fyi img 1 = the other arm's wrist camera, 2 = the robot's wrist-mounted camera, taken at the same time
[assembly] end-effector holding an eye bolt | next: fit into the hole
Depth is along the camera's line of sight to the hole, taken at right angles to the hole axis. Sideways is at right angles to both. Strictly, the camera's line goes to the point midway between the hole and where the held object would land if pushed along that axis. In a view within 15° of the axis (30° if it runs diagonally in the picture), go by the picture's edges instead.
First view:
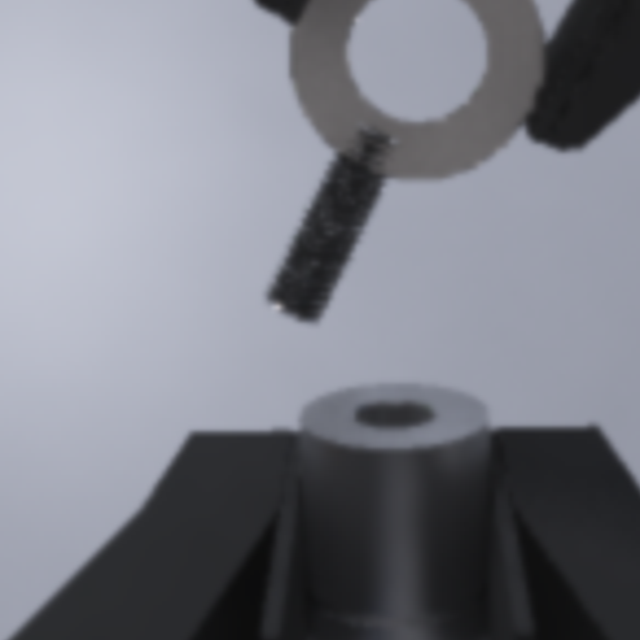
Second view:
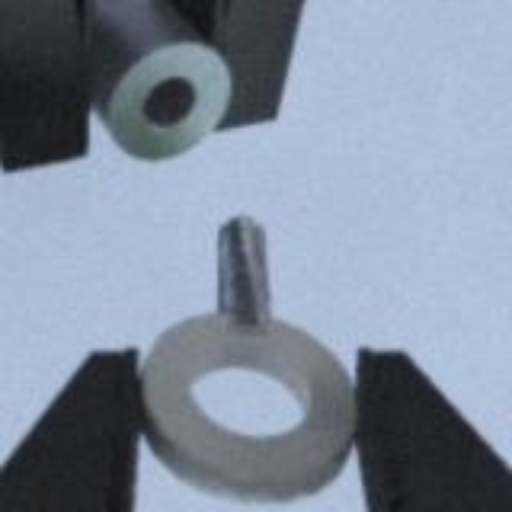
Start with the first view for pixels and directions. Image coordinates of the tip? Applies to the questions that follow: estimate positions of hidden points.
(291,310)

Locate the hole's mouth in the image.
(394,413)

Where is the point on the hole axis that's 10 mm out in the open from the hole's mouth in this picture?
(392,295)

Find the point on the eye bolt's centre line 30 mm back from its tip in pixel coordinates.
(436,15)

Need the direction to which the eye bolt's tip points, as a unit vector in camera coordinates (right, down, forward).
[-0.44, 0.88, 0.18]

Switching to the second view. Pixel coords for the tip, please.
(241,234)

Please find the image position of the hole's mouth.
(170,103)

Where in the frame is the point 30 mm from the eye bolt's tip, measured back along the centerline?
(248,429)

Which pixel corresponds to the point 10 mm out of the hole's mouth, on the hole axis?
(210,150)

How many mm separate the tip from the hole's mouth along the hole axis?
3.7 mm

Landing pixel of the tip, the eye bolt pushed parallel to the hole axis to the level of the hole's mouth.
(226,216)

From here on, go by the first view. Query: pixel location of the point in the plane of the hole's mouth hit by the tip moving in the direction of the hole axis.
(292,348)

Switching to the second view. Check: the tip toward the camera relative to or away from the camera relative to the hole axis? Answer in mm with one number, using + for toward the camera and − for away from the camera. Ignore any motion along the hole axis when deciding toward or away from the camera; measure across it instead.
-20.2

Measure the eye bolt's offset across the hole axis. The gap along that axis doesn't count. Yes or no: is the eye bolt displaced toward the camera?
No

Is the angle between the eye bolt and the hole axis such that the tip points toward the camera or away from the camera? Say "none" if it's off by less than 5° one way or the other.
away

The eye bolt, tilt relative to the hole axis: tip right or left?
right

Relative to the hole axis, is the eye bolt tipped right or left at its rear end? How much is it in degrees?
left, 22.3°

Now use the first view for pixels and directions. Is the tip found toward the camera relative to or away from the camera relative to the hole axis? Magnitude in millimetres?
away, 18.5 mm

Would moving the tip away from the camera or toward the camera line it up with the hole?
toward
